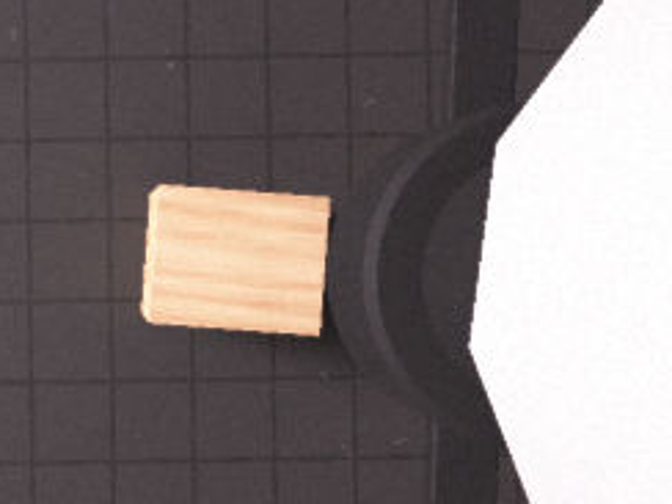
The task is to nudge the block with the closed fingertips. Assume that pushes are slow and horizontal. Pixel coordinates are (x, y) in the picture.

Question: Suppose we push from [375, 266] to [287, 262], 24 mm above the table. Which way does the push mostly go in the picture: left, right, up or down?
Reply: left

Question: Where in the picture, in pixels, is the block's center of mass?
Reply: [228, 259]

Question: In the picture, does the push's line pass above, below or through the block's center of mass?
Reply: Through it

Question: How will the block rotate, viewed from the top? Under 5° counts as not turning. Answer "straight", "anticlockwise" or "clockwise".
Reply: straight
